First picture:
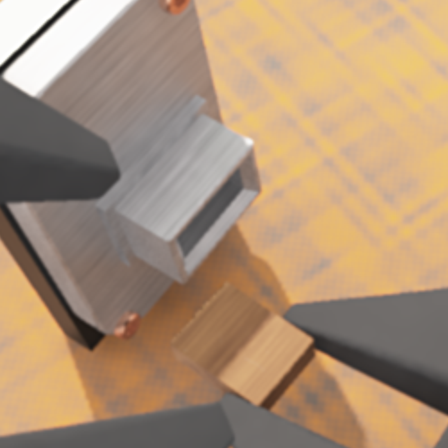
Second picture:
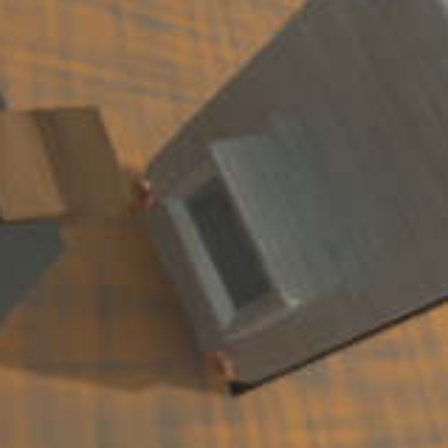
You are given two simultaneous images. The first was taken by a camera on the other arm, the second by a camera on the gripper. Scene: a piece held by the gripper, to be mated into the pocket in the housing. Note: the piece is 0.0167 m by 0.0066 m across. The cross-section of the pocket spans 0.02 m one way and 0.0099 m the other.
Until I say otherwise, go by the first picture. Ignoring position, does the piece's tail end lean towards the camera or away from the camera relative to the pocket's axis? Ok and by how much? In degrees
towards, 1.2°
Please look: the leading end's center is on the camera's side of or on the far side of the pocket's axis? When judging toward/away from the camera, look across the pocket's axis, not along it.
camera's side
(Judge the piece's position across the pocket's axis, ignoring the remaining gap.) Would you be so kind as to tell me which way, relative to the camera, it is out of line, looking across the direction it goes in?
Toward the camera
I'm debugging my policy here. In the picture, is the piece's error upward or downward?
Downward
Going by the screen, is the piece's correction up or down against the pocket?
The correction is up on the screen.
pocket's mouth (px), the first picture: [218, 214]
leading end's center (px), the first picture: [200, 319]
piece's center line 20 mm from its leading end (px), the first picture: [281, 375]
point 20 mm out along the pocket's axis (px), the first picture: [301, 262]
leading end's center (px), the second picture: [107, 161]
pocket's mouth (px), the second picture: [216, 245]
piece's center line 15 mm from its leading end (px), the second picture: [20, 171]
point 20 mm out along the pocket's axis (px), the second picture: [111, 277]
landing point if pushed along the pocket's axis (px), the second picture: [152, 153]
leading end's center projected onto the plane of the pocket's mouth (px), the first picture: [163, 296]
